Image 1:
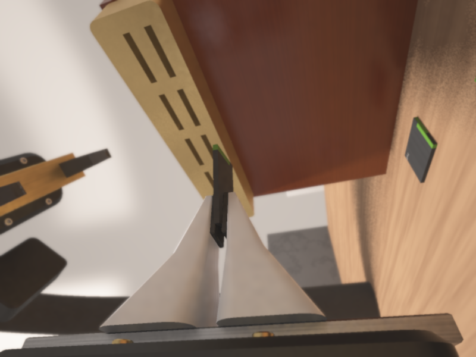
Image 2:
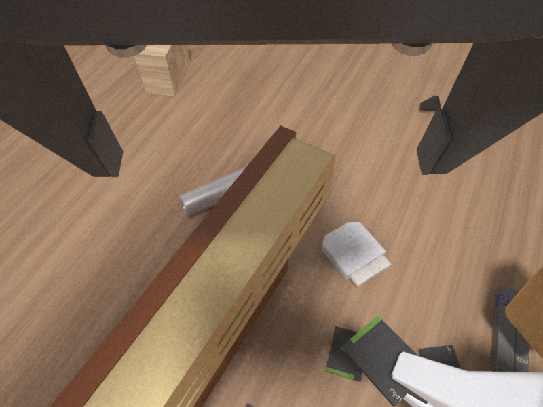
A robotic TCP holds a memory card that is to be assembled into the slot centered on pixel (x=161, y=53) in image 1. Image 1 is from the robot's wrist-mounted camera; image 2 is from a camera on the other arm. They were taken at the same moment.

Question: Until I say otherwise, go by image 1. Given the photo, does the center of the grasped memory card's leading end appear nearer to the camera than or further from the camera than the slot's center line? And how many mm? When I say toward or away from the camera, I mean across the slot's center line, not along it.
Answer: 15.0 mm further

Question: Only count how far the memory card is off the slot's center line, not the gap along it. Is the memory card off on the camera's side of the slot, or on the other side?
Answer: the other side

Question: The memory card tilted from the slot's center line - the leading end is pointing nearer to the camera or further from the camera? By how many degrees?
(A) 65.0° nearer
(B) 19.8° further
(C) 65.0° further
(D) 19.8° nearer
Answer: D

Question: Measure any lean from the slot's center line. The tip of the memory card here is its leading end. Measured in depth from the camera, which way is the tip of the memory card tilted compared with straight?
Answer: Toward the camera

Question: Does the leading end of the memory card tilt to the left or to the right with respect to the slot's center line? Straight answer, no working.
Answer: Left

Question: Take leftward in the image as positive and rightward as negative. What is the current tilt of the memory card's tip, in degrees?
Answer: 8.5°

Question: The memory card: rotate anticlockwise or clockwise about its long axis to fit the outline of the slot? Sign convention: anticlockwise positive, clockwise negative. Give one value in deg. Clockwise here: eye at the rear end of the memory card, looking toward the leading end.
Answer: 2.7
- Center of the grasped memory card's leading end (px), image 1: [223, 155]
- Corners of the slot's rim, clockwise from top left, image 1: [143, 27], [150, 24], [176, 76], [170, 78]
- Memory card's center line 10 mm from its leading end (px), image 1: [224, 176]
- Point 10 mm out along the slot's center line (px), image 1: [157, 63]
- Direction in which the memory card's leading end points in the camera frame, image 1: [-0.05, -0.94, 0.33]
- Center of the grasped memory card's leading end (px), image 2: [359, 331]
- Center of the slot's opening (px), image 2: [311, 214]
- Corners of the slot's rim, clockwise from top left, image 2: [323, 194], [322, 198], [298, 235], [298, 231]
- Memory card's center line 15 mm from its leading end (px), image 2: [383, 356]
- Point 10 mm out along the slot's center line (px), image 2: [329, 223]
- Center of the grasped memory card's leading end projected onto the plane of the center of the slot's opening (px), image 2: [277, 286]
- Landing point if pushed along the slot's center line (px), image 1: [226, 98]
